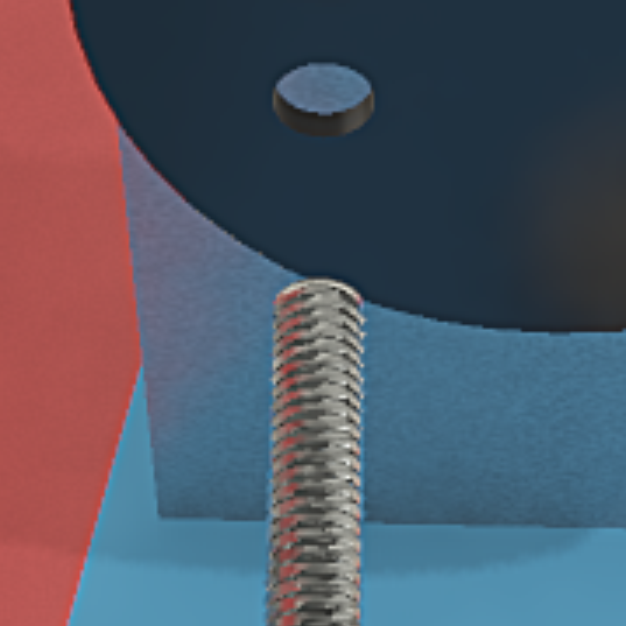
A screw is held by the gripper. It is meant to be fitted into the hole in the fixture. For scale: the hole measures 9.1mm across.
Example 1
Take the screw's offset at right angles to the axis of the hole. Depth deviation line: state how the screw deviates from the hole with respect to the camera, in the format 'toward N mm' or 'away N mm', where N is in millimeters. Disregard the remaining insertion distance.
away 2.5 mm

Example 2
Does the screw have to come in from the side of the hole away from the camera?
Yes
